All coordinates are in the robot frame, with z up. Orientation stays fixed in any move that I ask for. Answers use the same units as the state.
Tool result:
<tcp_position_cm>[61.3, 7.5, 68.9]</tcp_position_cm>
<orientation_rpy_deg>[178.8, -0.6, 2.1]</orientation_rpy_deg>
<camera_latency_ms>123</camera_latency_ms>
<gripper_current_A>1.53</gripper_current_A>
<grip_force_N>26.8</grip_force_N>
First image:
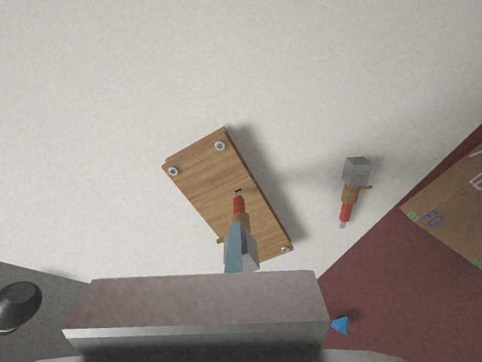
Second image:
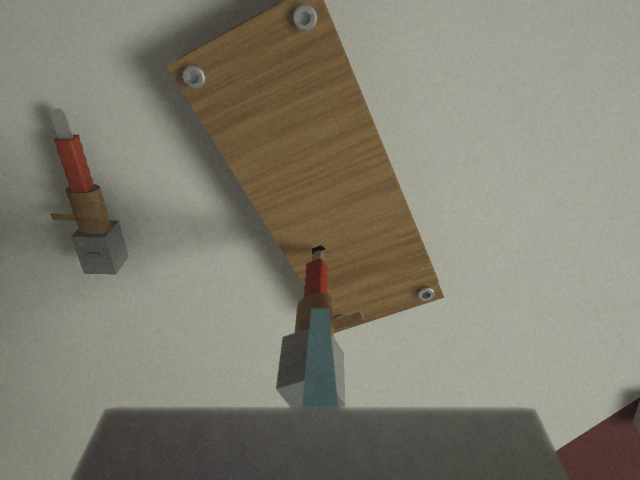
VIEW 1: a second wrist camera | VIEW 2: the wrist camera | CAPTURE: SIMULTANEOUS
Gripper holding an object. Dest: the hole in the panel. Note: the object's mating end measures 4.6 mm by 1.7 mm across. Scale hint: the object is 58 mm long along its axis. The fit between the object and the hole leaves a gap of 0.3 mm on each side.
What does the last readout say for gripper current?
1.53 A
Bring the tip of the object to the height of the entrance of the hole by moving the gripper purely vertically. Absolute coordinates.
[61.3, 7.5, 68.7]
